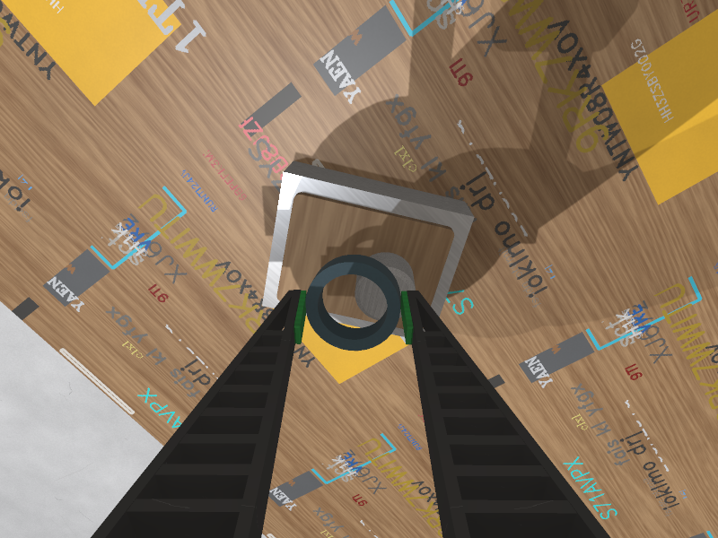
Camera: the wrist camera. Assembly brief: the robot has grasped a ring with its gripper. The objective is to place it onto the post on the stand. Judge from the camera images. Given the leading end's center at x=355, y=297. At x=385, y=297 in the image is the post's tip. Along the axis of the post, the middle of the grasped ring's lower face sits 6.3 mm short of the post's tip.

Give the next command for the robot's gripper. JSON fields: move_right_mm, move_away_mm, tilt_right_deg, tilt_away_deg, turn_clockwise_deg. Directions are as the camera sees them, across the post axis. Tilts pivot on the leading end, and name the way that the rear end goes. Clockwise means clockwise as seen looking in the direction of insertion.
{"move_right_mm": 11.1, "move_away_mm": 2.5, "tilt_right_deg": 4, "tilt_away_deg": 6, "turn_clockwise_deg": 0}
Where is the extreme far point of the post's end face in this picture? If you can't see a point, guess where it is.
x=384, y=319
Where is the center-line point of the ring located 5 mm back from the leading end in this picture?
x=353, y=302
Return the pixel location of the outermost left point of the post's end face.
x=360, y=296
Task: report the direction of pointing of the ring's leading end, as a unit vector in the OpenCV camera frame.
[0.11, -0.31, 0.94]
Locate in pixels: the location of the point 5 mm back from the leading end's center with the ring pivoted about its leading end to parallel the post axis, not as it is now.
x=354, y=304
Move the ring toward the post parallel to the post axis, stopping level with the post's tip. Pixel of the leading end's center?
x=356, y=290
